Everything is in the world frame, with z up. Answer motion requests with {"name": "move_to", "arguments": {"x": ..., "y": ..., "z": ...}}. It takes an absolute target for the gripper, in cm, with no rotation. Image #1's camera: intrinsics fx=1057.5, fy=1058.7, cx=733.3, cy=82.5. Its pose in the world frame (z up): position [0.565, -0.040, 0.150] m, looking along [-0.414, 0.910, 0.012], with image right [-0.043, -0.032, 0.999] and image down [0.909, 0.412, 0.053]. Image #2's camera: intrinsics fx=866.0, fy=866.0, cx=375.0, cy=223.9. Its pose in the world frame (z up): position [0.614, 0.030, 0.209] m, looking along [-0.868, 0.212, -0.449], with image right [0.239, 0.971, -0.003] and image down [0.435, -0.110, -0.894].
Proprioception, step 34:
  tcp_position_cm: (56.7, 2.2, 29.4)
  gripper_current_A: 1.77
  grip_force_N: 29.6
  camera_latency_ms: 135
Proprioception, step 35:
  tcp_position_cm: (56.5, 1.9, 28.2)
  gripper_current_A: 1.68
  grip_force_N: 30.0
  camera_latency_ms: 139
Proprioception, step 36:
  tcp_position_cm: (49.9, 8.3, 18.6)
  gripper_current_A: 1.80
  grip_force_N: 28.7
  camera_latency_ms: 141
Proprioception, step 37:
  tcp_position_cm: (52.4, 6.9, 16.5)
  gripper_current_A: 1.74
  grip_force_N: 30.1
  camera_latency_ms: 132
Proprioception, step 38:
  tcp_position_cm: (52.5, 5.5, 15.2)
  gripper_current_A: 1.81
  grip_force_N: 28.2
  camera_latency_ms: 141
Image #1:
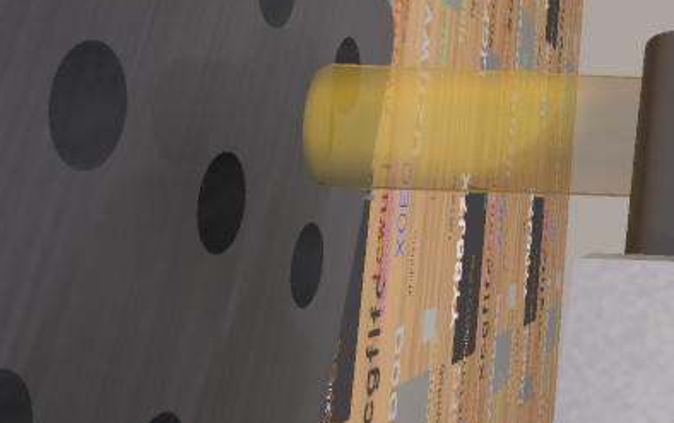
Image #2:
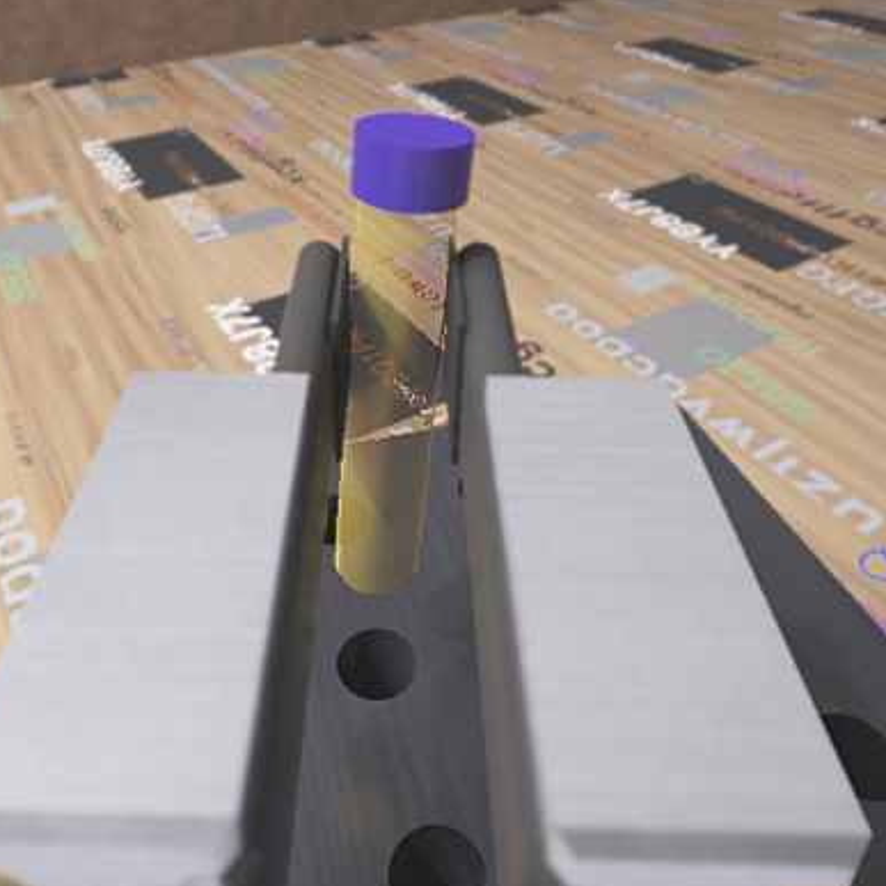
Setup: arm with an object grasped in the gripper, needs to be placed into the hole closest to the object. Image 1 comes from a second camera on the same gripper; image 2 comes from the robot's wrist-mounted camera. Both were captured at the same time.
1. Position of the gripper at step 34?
(56.7, 2.2, 29.4)

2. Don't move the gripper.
{"name": "move_to", "arguments": {"x": 52.5, "y": 5.5, "z": 15.2}}

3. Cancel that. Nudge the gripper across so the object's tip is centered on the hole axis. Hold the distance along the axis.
{"name": "move_to", "arguments": {"x": 52.4, "y": 5.5, "z": 15.2}}
